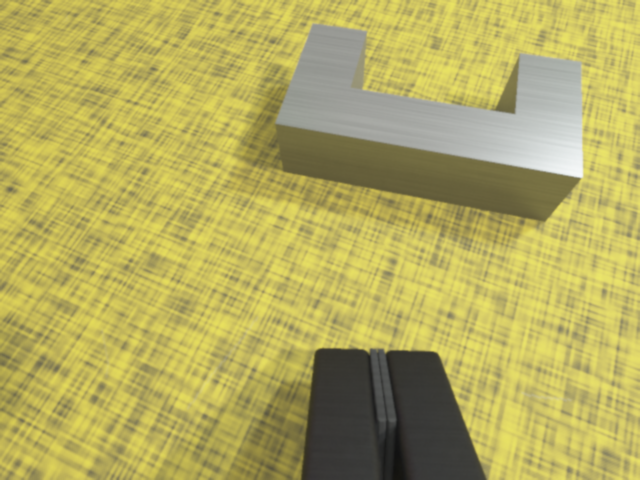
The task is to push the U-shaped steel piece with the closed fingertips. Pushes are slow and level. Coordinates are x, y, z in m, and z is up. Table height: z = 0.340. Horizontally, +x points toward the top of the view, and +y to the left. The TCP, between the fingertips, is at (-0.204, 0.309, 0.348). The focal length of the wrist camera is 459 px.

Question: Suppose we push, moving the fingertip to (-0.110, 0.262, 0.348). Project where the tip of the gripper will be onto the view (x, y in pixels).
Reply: (496, 100)

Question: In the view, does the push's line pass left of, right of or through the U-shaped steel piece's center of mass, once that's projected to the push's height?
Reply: Right of it

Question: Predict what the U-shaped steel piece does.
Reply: It slides, and turns counterclockwise by about 40° (seen from above).

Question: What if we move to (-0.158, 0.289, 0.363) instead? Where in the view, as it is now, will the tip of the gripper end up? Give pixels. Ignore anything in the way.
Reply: (442, 193)

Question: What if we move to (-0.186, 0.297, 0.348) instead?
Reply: (413, 311)

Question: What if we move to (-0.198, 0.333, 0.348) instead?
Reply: (282, 355)

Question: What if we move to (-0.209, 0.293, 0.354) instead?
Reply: (444, 395)

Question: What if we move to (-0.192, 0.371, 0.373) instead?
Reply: (102, 306)
